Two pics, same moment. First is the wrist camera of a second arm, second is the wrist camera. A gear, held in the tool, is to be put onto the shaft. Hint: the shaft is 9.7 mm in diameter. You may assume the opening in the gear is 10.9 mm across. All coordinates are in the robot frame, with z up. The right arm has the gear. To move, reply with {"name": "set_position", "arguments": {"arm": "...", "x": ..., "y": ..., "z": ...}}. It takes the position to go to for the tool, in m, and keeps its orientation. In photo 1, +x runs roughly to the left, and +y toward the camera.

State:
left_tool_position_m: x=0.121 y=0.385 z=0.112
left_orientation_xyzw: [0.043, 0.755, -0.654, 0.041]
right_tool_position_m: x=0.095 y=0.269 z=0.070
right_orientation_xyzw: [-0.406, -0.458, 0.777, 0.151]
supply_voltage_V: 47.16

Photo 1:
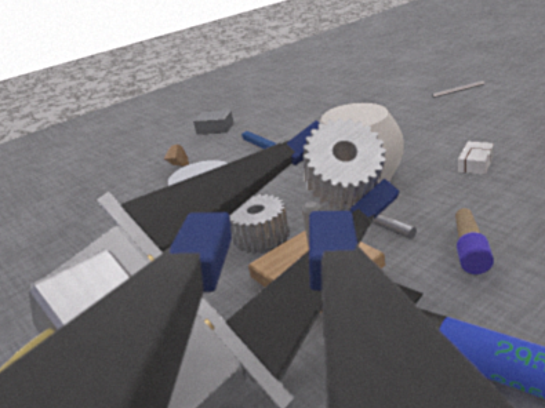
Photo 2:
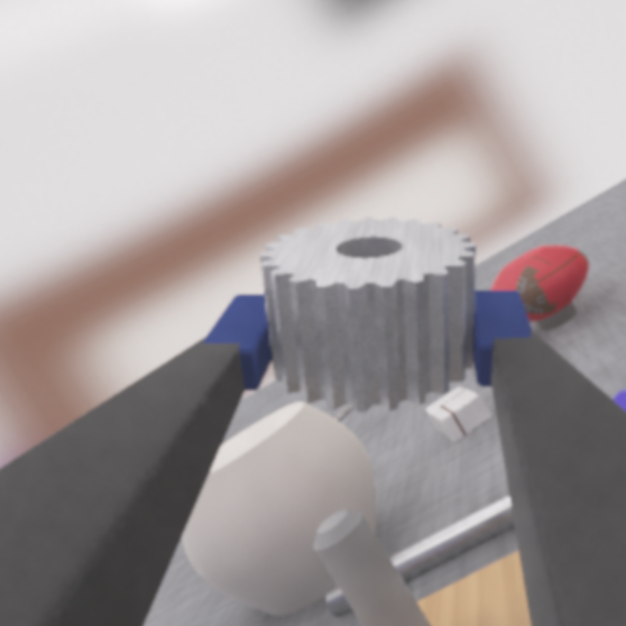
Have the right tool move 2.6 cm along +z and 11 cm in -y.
{"name": "set_position", "arguments": {"arm": "right", "x": 0.095, "y": 0.159, "z": 0.096}}
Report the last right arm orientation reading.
[-0.406, -0.458, 0.777, 0.151]
